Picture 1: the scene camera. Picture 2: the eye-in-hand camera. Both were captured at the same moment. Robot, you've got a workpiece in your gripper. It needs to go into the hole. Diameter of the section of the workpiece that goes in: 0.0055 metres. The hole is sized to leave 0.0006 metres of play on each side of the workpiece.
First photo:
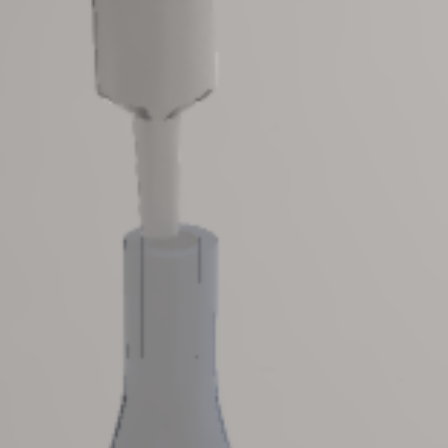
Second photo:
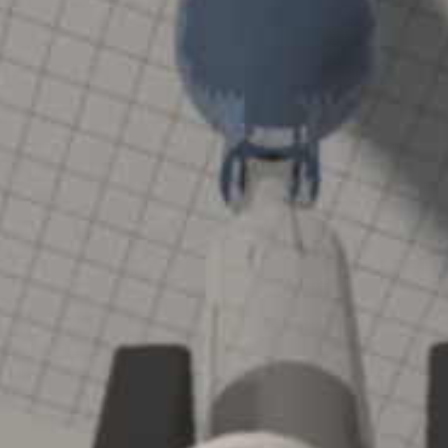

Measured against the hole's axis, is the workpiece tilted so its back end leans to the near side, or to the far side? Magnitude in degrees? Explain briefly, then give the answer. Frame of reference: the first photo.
If it were straight, the workpiece would be seen about 69° from end-on
It's seen about 67° from end-on
Its back end leans 69 - 67 = 2° to the near side, so its tip points to the far side
So: 2° to the near side
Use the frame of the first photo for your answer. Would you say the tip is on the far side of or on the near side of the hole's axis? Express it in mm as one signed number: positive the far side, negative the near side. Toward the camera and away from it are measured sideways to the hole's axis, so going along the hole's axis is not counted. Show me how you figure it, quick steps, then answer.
The first photo: tip at (159, 231), hole at (170, 239)
The second photo: tip at (272, 196), hole at (269, 182)
Let g be the gap along the axis, d the offset away from the first photo's camera, and s the offset to the right in the first photo
s ≈ -1.2 mm
In the first photo it looks 1.0 mm out along the axis: 0.93 g + 0.37 d = 1.0
In the second photo it looks 0.4 mm across the axis (right is positive): -0.97 d - 0.24 s = 0.4
Solving: g = 1.1 mm, d = -0.1 mm
So: -0.1
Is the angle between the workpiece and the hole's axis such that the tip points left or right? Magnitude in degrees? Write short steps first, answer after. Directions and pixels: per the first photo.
Tip at (159, 231)
20 mm back along its center line: (155, 63)
If it were straight, that would be at (159, 61)
The difference has a component of 4.2 px left
At about 8.94 px/mm, that's 4.2 / 8.94 = 0.5 mm
Its back end leans asin(0.5 / 20) = 1° that way, so its tip points right
So: 1° right
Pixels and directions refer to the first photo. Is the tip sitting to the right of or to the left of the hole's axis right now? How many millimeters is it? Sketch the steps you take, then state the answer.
Tip at (159, 231), hole at (170, 239)
Gap along the axis ≈ 1.1 mm
Pushed straight in, it lands at (159, 240)
Its miss has a component of 10.6 px left
Scale that way ≈ 8.62 px/mm
Offset = 10.6 / 8.62 = 1.2 mm
So: 1.2 mm left
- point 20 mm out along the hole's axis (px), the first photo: (170, 70)
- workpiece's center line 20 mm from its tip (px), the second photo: (277, 281)
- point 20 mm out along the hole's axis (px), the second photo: (265, 262)
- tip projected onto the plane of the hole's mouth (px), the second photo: (272, 192)
